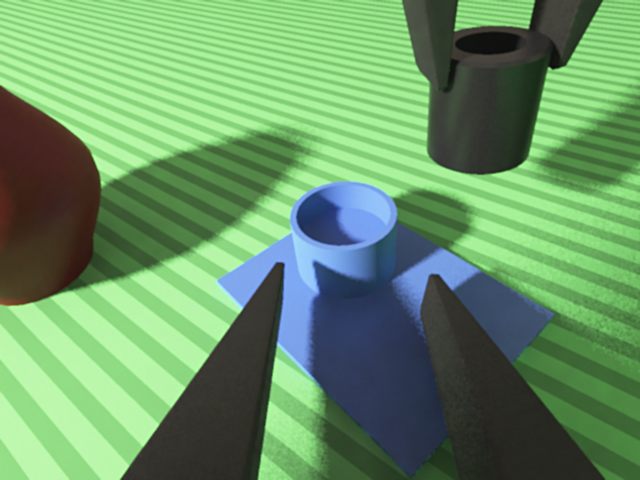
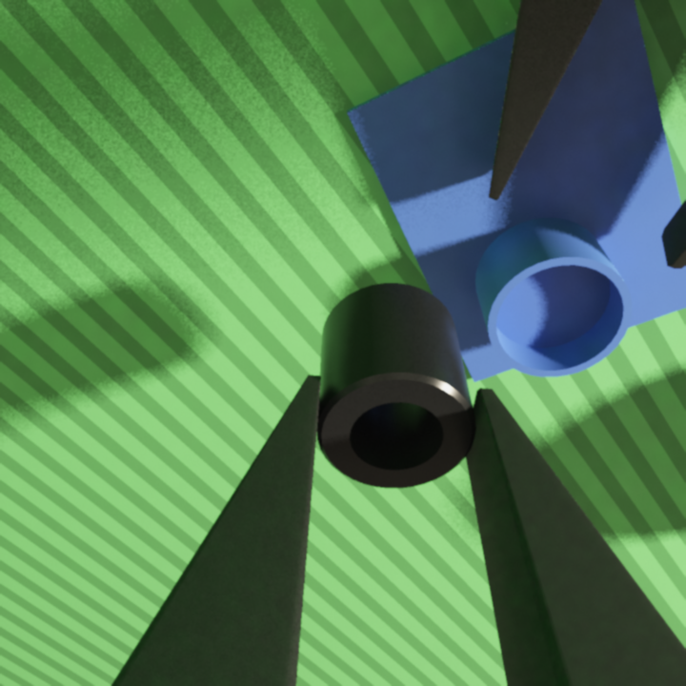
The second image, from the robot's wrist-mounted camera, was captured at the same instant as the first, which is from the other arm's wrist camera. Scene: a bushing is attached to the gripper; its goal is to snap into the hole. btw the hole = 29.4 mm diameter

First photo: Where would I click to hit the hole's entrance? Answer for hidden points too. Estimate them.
[342, 212]
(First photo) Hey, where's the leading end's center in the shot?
[476, 147]
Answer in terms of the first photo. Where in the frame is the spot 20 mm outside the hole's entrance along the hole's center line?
[339, 158]
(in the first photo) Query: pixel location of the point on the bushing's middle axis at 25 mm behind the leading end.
[487, 61]
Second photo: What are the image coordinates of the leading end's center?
[388, 340]
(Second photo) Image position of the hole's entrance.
[559, 320]
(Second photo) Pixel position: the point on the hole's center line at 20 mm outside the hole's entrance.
[581, 370]
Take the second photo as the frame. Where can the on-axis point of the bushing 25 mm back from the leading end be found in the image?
[395, 419]
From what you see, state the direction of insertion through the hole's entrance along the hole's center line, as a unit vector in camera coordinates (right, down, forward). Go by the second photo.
[0.02, -0.55, 0.83]
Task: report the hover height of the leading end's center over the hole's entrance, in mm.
15 mm
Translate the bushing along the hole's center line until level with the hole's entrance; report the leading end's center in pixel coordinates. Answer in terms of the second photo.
[386, 303]
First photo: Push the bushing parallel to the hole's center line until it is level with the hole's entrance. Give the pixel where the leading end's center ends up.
[469, 189]
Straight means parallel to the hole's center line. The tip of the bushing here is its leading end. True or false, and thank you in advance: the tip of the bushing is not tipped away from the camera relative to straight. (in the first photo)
True
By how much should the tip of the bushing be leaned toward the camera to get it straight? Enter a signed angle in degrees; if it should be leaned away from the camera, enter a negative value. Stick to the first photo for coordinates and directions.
-2°
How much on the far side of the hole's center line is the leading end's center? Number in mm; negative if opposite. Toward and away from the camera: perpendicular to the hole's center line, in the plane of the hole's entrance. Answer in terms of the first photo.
14
